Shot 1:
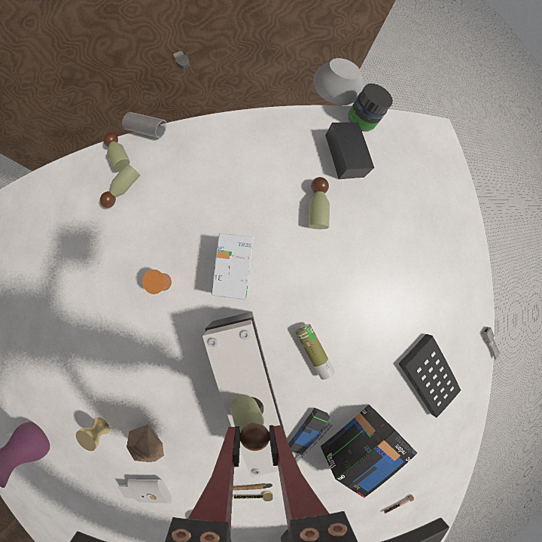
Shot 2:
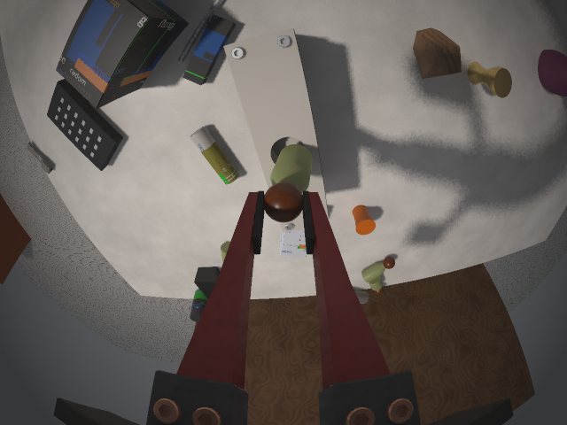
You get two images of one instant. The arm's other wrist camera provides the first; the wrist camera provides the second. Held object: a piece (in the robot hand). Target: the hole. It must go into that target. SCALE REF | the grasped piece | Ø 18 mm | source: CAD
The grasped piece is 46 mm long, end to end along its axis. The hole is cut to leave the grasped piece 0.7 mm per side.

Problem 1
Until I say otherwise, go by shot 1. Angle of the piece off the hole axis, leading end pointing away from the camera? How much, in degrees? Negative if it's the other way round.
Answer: 1
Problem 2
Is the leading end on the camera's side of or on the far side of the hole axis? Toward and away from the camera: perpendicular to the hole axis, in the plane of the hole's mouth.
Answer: Camera's side
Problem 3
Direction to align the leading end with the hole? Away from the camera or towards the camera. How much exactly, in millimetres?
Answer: Away, 2.3 mm
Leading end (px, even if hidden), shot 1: (243, 407)
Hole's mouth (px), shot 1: (249, 409)
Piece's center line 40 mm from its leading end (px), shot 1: (255, 438)
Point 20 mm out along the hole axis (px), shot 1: (249, 423)
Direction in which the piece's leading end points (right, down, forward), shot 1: [-0.22, 0.06, 0.97]
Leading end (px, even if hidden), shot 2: (295, 159)
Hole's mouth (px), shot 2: (288, 153)
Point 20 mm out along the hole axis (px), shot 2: (289, 172)
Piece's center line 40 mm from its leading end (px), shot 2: (282, 205)
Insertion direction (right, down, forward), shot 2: [0.00, -0.65, 0.76]
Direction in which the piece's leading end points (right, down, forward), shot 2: [0.17, -0.64, 0.75]
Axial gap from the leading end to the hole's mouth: 1.6 mm
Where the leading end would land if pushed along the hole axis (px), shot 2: (295, 157)
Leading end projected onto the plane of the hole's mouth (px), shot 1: (243, 405)
